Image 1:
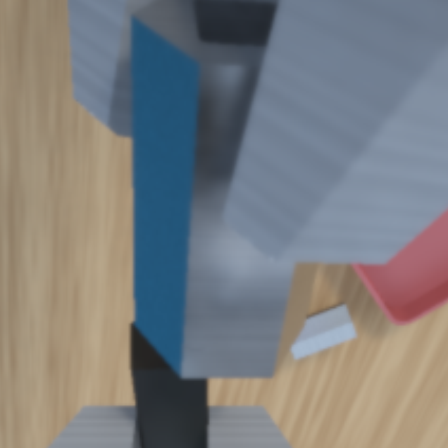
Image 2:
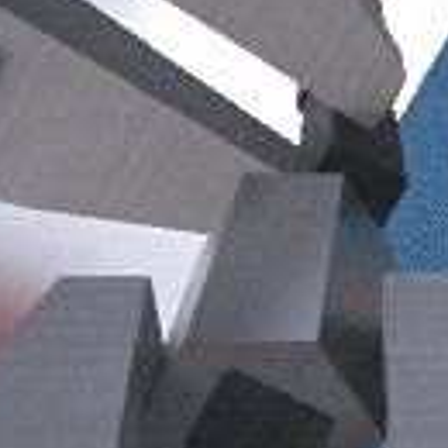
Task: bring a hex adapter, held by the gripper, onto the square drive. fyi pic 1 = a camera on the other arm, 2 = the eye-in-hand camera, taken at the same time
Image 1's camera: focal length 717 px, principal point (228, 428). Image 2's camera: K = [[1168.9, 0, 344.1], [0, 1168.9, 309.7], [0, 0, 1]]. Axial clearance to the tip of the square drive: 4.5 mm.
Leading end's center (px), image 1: (220, 327)
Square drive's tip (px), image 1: (167, 343)
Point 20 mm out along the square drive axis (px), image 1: (155, 199)
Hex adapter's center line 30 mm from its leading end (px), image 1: (248, 69)
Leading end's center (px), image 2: (297, 251)
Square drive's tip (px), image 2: (350, 198)
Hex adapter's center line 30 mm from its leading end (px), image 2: (262, 410)
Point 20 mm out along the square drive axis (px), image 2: (353, 272)
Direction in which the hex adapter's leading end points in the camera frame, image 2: [0.06, -0.48, 0.87]
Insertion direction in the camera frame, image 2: [-0.01, -0.43, 0.90]
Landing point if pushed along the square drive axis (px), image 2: (298, 235)
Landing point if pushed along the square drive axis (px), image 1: (220, 355)
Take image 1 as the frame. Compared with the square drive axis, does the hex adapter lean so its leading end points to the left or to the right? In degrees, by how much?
Left, 5 degrees
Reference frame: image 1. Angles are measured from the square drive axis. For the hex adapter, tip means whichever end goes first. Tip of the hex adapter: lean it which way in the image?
Right
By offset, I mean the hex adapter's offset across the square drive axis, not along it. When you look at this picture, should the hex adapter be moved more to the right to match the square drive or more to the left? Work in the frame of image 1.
left
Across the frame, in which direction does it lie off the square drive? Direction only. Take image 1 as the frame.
right
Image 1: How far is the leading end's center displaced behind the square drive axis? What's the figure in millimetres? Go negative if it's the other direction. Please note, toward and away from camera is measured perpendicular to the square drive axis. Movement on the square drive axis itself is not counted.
-2.7
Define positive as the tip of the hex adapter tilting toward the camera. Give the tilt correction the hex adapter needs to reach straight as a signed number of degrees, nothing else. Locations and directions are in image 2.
-4
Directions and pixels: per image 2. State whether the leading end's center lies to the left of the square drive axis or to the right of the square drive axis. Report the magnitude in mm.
Left, 5.6 mm
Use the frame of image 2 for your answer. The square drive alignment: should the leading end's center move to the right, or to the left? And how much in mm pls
Right, 5.6 mm
